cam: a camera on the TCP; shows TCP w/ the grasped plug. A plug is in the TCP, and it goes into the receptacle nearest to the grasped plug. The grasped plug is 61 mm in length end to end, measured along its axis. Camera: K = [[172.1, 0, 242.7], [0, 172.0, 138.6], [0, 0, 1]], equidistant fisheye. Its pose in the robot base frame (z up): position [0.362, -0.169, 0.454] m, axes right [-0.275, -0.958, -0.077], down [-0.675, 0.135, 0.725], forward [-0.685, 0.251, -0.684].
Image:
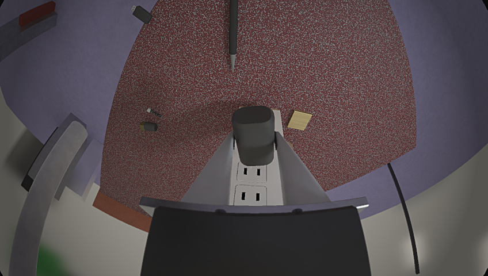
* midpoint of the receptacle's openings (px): (252, 171)
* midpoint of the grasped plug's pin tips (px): (257, 167)
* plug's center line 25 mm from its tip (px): (256, 150)
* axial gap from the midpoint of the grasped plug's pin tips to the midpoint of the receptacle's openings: 11.5 mm
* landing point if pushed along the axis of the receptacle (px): (256, 174)
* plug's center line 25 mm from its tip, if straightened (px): (260, 149)
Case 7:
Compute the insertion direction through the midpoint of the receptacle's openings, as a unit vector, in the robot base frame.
[-0.95, 0.30, 0.00]
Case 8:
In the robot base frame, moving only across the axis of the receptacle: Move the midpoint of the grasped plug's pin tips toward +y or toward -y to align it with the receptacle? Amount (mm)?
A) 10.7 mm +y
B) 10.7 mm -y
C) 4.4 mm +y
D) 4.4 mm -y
C
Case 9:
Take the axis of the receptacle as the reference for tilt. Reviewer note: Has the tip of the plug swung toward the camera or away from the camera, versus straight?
The tip has swung 1.8° away from the camera.
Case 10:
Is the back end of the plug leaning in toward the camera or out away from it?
toward
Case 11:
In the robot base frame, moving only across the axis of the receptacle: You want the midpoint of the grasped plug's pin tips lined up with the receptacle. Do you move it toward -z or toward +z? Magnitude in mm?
-z, 2.6 mm
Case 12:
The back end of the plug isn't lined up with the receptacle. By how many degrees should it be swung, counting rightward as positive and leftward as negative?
+7.9°
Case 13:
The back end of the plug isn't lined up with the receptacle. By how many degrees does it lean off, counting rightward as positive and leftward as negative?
-7.9°
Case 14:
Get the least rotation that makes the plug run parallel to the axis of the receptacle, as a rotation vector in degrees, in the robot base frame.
[0, 1, -8]
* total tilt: 8.1°
